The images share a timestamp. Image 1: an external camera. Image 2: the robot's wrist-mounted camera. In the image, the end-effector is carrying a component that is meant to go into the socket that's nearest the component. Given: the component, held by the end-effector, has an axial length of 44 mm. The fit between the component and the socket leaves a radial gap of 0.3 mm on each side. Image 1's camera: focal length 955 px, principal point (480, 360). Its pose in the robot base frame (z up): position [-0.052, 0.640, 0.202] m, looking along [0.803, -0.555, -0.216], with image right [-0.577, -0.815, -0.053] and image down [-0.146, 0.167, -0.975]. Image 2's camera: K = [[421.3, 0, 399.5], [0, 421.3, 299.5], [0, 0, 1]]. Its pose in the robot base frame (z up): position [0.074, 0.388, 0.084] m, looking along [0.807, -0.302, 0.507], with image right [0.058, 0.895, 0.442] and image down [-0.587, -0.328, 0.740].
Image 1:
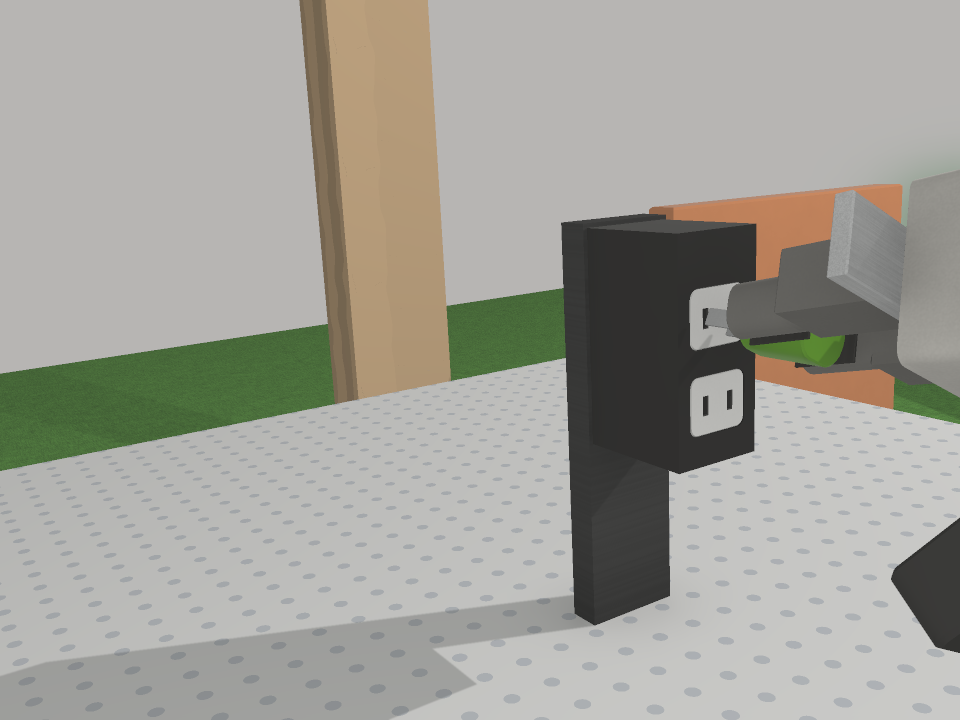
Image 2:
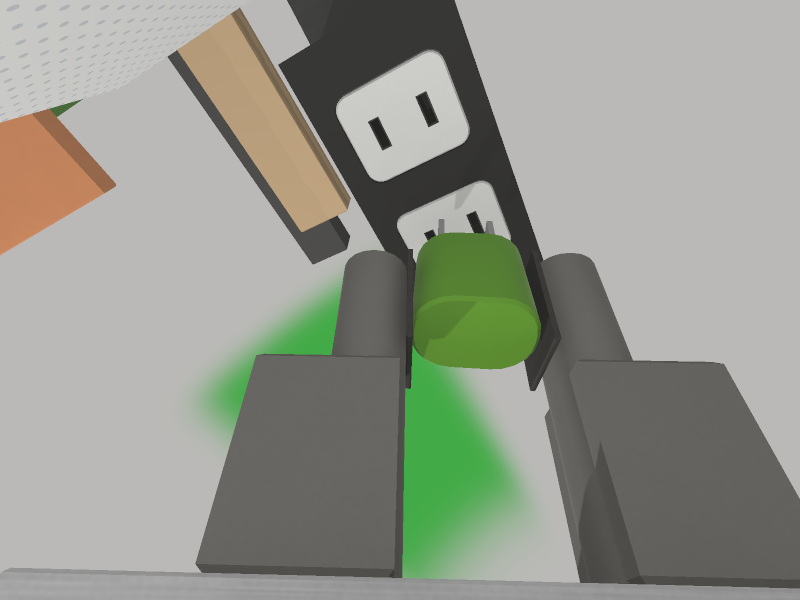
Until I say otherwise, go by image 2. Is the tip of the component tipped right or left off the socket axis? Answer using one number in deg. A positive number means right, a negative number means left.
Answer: 3

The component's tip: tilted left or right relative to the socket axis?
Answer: Right

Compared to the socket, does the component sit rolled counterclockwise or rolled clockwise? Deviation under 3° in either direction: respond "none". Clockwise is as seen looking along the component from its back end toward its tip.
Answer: Clockwise

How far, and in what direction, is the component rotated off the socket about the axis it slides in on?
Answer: 26 degrees clockwise

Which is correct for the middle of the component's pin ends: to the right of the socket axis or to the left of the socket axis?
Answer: Right

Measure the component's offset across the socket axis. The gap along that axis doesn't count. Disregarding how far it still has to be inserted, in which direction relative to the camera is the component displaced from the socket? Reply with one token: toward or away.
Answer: toward
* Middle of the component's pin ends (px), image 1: (718, 321)
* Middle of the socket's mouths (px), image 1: (717, 316)
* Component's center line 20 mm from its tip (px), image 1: (763, 328)
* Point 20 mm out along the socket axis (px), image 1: (760, 322)
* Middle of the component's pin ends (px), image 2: (464, 230)
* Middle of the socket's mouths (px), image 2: (454, 233)
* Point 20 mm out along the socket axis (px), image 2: (461, 270)
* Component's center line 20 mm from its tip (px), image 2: (468, 269)
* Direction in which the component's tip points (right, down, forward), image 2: [0.08, -0.59, 0.80]
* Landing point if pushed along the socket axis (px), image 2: (463, 225)
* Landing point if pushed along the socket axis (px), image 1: (711, 320)
